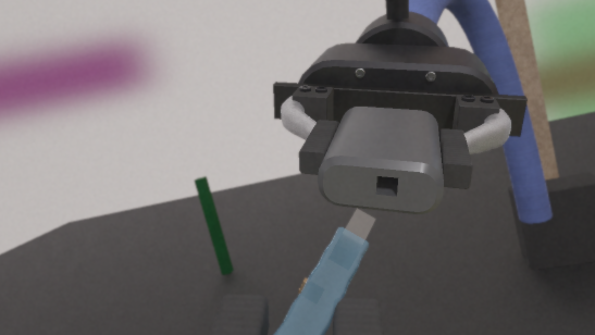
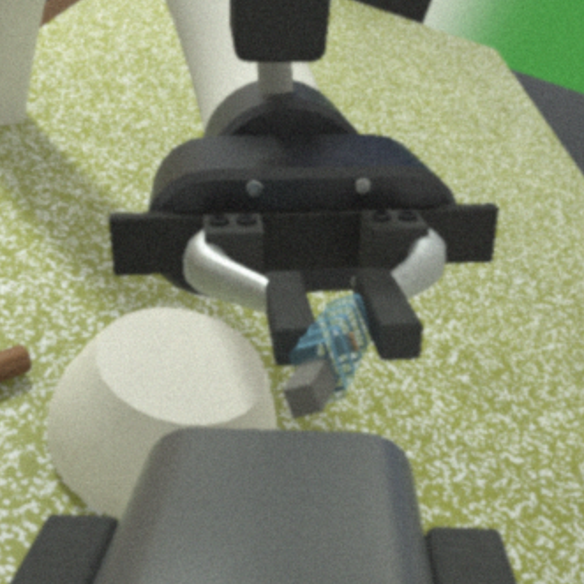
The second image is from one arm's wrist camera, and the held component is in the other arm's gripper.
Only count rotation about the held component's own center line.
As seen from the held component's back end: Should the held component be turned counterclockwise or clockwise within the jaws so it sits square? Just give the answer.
Counterclockwise
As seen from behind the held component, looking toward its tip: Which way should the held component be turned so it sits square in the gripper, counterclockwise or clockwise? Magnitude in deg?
Counterclockwise, 19 degrees
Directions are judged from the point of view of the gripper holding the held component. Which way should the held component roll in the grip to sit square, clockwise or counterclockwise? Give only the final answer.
Counterclockwise
